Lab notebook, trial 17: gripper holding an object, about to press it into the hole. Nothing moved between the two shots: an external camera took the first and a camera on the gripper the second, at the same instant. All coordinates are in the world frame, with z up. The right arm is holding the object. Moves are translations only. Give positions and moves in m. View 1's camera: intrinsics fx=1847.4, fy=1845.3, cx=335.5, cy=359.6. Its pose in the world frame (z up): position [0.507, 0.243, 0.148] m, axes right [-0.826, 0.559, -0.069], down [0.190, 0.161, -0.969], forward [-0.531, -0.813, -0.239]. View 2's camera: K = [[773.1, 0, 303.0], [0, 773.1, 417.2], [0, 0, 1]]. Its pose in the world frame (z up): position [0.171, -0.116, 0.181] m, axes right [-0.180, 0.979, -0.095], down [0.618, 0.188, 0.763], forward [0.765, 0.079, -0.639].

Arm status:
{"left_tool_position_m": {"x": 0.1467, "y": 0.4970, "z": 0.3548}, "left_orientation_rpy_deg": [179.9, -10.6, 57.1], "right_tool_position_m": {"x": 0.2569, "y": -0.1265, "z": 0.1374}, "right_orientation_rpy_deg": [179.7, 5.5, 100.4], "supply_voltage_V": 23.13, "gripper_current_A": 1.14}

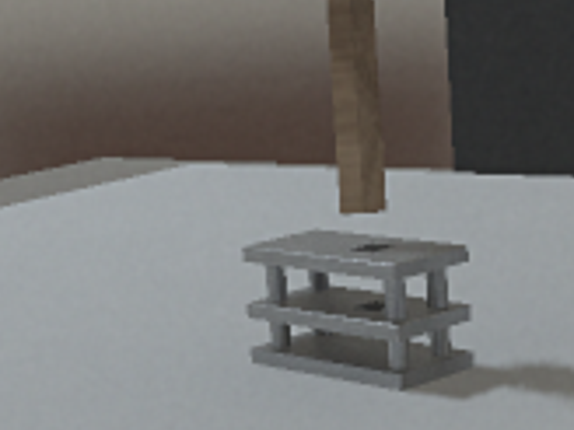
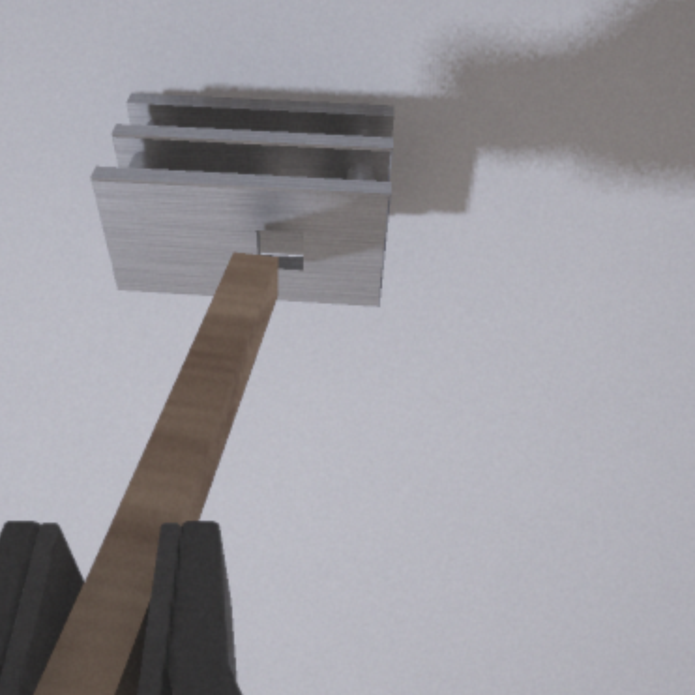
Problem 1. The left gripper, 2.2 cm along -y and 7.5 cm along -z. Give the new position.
{"x": 0.1467, "y": 0.4750, "z": 0.2798}
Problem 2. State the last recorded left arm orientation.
[179.9, -10.6, 57.1]
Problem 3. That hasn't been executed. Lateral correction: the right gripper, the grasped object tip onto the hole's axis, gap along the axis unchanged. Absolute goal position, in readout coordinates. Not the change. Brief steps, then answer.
Now at {"x": 0.2569, "y": -0.1265, "z": 0.1374}
Move by {"x": 0.0006, "y": 0.0034, "z": 0.0000}
x: 0.2569 + 0.0006 = 0.2575
y: -0.1265 + 0.0034 = -0.1231
z: 0.1374 + 0.0000 = 0.1374
=> {"x": 0.2575, "y": -0.1231, "z": 0.1374}
